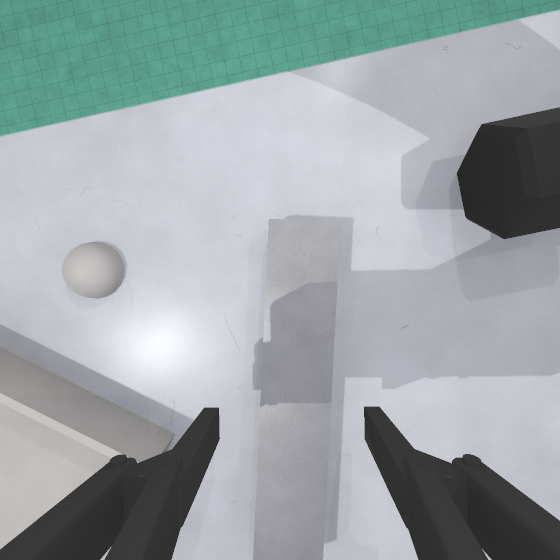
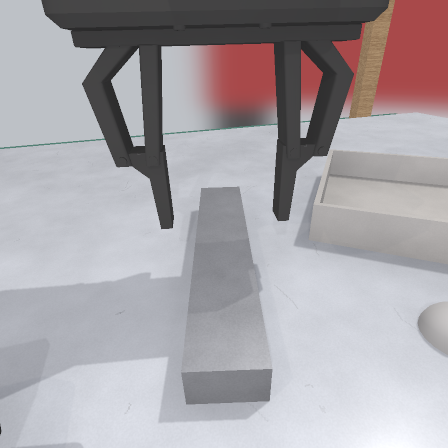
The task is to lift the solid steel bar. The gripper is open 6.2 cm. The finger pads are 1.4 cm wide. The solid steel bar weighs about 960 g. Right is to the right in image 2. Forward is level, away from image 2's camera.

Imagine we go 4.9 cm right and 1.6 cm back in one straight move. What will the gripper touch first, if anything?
Nothing
